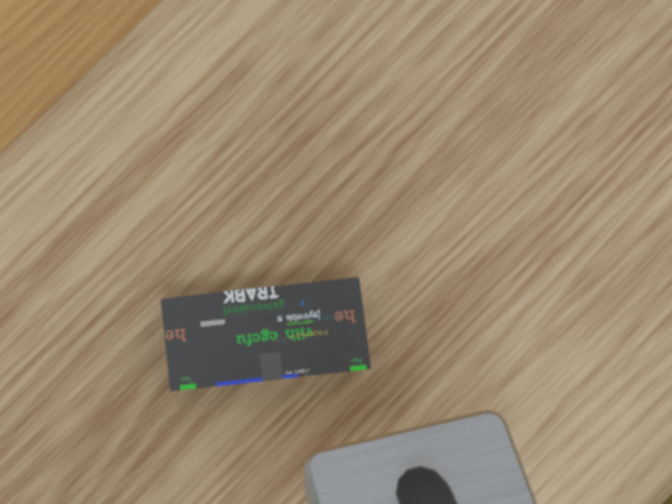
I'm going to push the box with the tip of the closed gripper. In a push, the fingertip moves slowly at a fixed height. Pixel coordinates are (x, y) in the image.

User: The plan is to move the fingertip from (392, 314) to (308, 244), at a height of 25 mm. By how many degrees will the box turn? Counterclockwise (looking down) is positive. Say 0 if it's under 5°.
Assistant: 32
